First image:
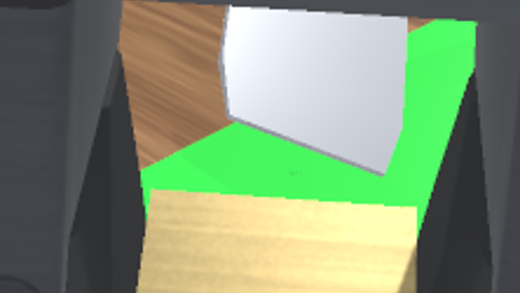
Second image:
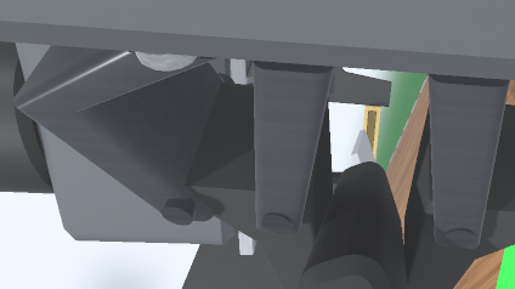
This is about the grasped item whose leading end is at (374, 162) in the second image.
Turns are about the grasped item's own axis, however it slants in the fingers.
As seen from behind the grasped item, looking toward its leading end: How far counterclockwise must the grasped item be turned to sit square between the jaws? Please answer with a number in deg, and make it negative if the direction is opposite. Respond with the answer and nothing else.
-23

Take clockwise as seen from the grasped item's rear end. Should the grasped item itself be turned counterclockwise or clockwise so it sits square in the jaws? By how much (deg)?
Clockwise, 23°
